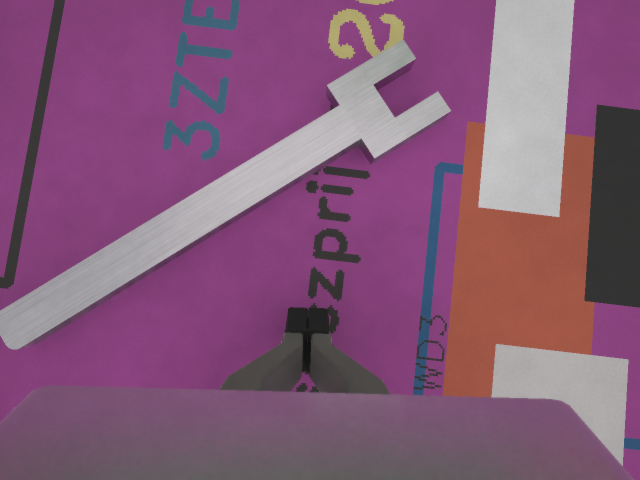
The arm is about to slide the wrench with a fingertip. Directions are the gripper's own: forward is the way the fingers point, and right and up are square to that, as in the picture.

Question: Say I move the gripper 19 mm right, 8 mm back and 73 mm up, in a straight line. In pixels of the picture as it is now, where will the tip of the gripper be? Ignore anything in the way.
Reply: (385, 108)

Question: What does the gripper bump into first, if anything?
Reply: Nothing

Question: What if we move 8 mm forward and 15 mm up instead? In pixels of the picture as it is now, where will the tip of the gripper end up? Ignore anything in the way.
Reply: (309, 278)

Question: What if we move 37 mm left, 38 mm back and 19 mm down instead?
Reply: (165, 460)

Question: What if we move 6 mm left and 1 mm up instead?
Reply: (289, 325)
